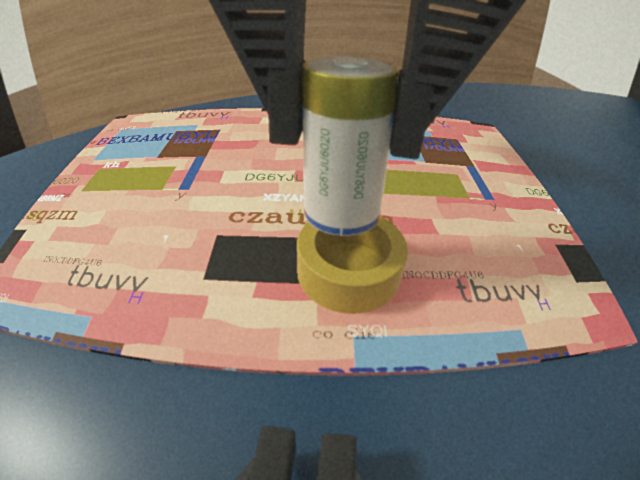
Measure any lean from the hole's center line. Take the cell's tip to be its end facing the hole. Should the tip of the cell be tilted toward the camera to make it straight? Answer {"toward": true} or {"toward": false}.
{"toward": false}
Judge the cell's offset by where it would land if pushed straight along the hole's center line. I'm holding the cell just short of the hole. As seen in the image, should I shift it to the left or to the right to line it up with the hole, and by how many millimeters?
To the right, 5.0 mm
